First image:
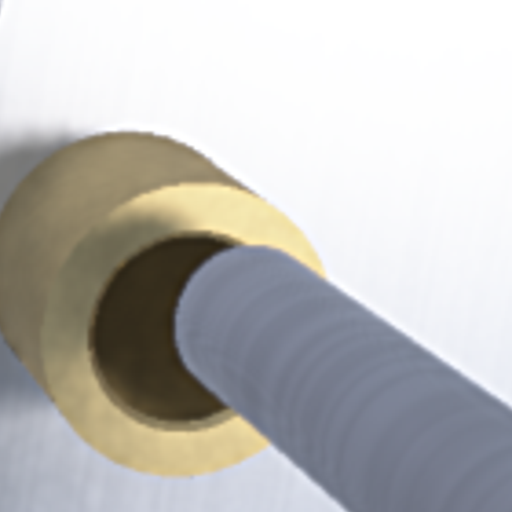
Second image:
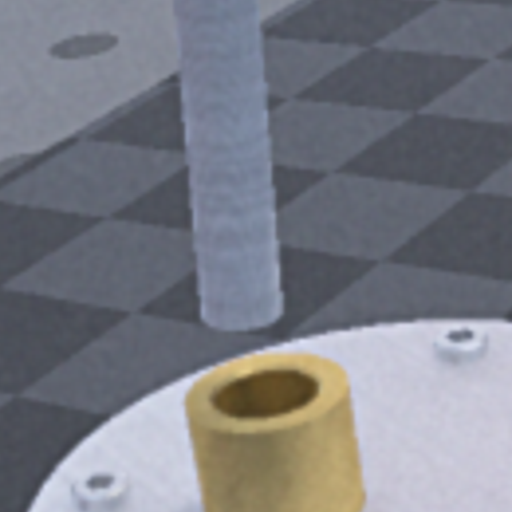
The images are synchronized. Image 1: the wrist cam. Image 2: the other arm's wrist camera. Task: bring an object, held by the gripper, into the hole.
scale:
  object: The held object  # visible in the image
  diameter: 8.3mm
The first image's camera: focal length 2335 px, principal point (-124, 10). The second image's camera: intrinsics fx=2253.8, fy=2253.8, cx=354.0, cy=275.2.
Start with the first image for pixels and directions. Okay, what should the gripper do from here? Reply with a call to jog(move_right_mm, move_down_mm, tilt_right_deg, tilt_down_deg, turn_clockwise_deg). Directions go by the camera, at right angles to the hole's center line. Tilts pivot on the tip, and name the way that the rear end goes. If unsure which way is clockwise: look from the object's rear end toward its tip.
jog(-0.7, 3.1, -4, -2, 0)
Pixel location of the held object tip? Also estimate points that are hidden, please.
(248, 319)
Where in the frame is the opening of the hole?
(189, 331)
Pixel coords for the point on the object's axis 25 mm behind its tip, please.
(477, 500)
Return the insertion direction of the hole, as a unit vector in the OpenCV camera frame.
[-0.18, -0.16, 0.97]
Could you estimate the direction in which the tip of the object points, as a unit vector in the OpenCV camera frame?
[-0.25, -0.19, 0.95]
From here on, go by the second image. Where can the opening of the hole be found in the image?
(266, 390)
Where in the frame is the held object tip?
(241, 313)
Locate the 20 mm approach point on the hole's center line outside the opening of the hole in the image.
(237, 216)
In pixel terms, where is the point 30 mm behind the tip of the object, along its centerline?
(218, 36)
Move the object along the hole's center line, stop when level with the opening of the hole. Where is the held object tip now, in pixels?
(253, 380)
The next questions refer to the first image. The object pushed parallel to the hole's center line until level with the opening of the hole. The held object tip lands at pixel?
(202, 278)
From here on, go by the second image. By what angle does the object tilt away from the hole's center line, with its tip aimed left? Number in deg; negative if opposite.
4
